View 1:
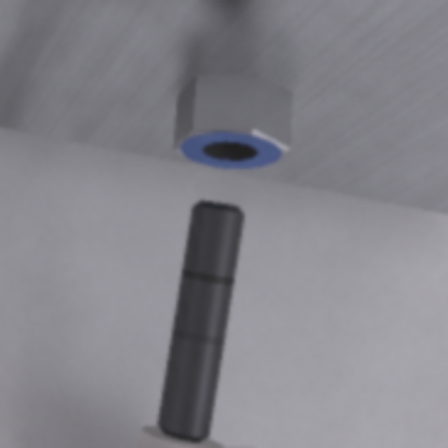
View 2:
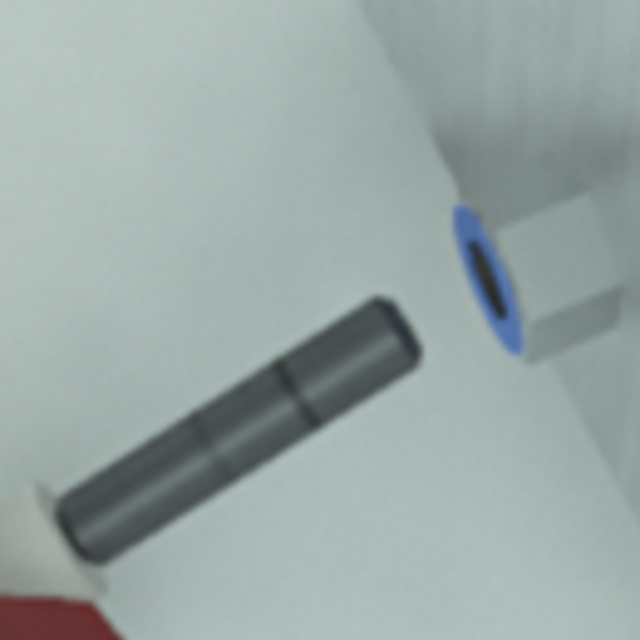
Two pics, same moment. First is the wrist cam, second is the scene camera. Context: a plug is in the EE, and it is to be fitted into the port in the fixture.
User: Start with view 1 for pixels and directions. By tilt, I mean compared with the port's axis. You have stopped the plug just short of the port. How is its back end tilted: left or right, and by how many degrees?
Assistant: Left, 4.9°
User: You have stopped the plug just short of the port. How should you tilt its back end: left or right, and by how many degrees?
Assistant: Right, 4.9°
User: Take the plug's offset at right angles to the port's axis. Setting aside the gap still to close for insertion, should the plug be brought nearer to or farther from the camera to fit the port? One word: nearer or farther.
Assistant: nearer
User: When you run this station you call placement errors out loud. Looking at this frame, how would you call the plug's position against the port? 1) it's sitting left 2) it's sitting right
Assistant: 1
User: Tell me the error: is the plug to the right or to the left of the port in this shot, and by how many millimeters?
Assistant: To the left, 0.8 millimeters
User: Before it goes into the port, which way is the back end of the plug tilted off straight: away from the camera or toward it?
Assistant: The back end is tilted 18.4° away from the camera.
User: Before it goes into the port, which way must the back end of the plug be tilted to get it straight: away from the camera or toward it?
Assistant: The back end must be tilted 18.4° toward the camera.
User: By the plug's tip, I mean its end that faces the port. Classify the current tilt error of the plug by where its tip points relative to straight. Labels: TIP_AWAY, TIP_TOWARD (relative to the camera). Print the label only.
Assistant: TIP_TOWARD
